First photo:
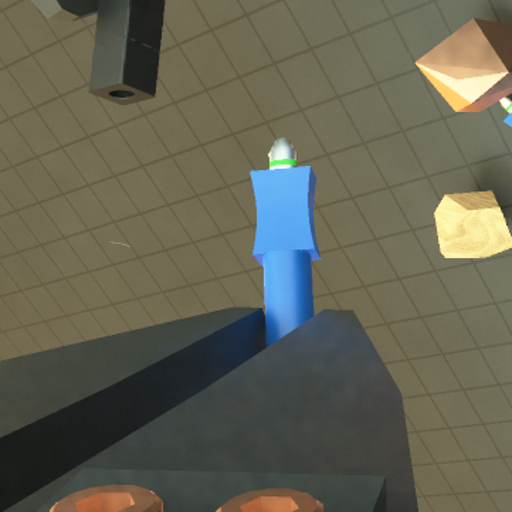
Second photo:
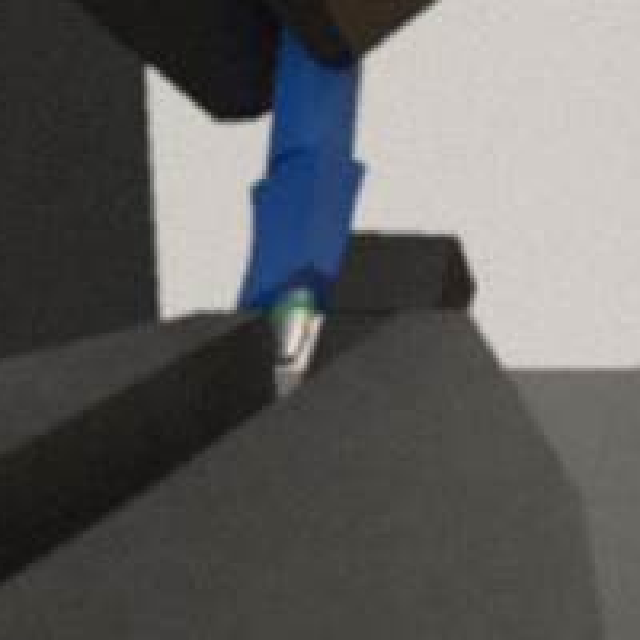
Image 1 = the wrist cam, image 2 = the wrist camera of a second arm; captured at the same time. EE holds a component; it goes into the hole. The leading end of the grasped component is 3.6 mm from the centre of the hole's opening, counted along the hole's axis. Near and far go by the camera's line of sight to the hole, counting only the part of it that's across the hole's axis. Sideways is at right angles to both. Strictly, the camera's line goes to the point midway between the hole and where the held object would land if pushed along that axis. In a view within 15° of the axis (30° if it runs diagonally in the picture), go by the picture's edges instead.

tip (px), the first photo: (282, 139)
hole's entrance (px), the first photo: (121, 94)
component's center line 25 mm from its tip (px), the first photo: (289, 303)
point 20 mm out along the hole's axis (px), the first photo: (106, 232)
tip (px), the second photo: (286, 361)
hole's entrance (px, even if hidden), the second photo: (413, 260)
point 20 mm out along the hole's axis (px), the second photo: (481, 45)
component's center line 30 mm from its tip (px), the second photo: (320, 67)
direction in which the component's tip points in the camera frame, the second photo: [0.05, 0.80, -0.60]
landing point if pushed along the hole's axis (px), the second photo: (273, 400)
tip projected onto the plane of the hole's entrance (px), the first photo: (284, 116)
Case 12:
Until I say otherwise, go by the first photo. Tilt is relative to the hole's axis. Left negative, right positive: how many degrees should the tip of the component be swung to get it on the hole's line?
6°
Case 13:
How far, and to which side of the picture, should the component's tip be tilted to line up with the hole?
6° to the right
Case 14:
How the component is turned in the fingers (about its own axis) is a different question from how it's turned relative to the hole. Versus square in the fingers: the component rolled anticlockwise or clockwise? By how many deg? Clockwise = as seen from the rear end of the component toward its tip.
0°
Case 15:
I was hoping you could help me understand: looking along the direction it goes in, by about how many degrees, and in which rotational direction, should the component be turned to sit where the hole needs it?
33° counterclockwise
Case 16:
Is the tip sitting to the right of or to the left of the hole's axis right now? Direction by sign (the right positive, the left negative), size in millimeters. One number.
+22.2
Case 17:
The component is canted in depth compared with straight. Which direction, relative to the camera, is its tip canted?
Away from the camera
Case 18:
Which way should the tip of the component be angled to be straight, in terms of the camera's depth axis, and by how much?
Toward the camera, 9°
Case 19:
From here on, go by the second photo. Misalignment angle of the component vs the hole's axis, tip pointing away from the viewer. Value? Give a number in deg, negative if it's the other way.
-4
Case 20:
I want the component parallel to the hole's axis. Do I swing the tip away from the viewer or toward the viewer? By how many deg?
away, 4°
